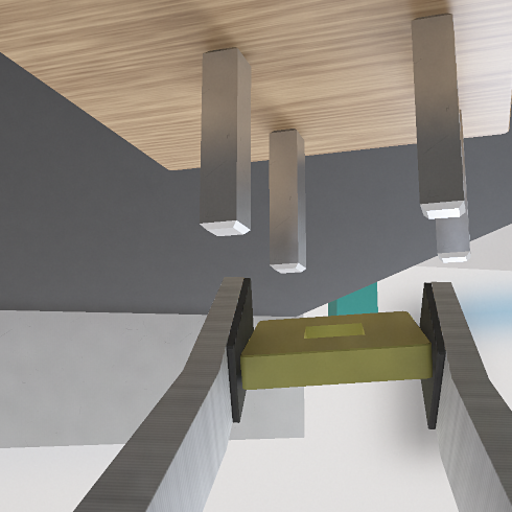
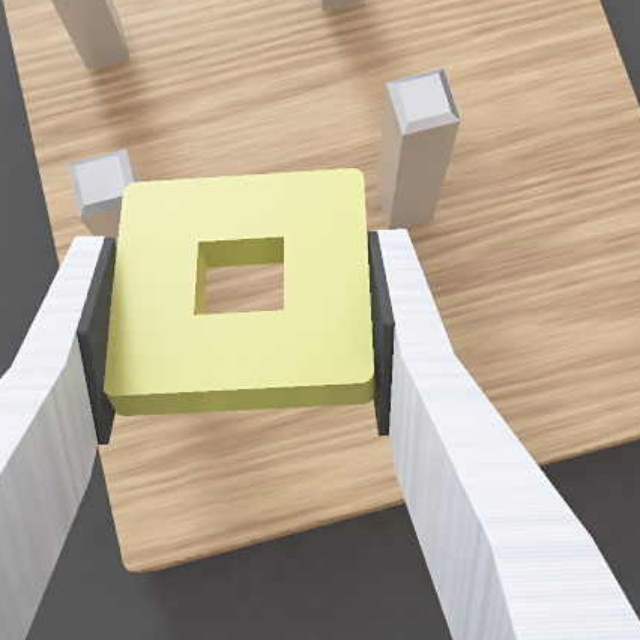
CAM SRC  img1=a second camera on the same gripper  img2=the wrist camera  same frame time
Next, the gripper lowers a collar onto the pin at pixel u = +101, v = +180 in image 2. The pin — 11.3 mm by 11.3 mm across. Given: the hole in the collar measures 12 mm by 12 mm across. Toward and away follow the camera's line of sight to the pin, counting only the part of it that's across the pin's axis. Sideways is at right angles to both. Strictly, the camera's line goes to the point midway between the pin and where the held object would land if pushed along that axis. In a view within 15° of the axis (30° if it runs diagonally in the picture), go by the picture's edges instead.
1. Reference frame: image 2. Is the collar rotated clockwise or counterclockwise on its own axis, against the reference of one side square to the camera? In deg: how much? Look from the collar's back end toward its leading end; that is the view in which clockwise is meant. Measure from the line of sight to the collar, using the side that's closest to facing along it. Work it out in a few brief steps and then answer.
Across its leading end, its midline runs from [125, 307] to [370, 293]
Square to the camera, that would run from [126, 332] to [365, 268]
So it's rolled about 14° clockwise
=> 14 degrees clockwise
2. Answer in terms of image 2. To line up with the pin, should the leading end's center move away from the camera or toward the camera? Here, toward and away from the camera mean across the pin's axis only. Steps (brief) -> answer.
Image 2: leading end at [246, 300], pin at [101, 180]
Image 1: leading end at [334, 330], pin at [443, 213]
Let g be the gap along the axis, d the offset away from image 2's camera, and s the offset to the right in image 2
s ≈ 11.3 mm
In image 2 it looks -24.1 mm out along the axis: 0.45 g + 0.89 d - 0.06 s = -24.1
In image 1 it looks 22.2 mm out along the axis: 0.96 g + 0.26 d + 0.08 s = 22.2
Solving: g = 34.0 mm, d = -43.5 mm
=> Away
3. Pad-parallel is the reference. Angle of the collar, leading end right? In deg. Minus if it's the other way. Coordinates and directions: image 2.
5
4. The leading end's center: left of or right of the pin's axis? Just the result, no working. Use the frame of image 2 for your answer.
Right
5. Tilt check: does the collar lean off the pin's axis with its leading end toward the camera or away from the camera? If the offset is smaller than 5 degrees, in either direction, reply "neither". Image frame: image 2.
Toward
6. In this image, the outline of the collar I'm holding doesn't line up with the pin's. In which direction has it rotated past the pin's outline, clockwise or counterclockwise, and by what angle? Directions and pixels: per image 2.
Clockwise, 13°.
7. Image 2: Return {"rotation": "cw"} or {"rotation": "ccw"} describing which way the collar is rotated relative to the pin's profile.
{"rotation": "cw"}
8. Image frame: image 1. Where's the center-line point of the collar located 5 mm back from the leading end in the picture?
[335, 354]
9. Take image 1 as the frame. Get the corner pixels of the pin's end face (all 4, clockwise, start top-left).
[426, 211], [458, 208], [459, 216], [429, 219]
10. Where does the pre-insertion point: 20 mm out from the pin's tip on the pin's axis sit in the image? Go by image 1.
[447, 288]
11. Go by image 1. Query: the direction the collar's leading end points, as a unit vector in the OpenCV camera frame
[-0.07, -0.99, -0.11]
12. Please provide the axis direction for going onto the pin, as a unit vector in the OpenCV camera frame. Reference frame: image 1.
[-0.01, -0.98, 0.19]
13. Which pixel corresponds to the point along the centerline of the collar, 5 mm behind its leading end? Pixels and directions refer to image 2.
[241, 280]
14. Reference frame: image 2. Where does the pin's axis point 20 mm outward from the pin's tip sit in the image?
[70, 131]
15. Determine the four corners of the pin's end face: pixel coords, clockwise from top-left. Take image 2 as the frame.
[75, 165], [117, 154], [127, 194], [84, 205]
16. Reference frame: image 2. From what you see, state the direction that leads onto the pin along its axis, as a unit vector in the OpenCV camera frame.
[0.02, 0.22, 0.98]
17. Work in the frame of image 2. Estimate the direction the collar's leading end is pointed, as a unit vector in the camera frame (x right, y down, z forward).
[0.08, 0.49, 0.87]
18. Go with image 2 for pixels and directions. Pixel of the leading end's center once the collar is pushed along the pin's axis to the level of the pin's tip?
[265, 351]
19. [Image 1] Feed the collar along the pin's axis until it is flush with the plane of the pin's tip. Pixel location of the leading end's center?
[330, 173]
